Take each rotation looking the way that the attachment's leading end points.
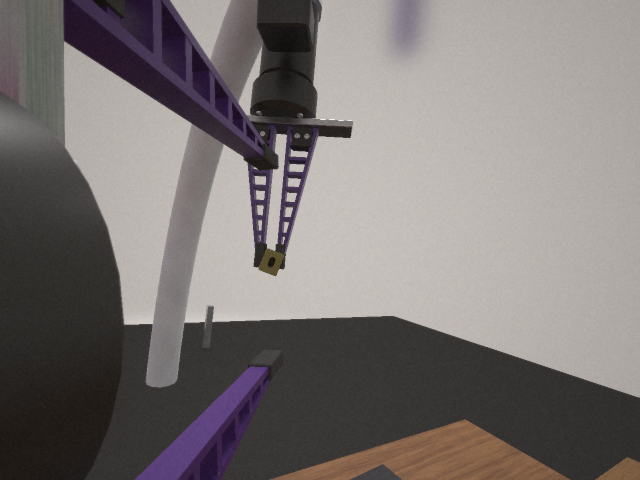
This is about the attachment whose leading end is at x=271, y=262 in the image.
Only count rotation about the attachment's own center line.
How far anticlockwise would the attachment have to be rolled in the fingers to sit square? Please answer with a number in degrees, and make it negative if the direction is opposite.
-17
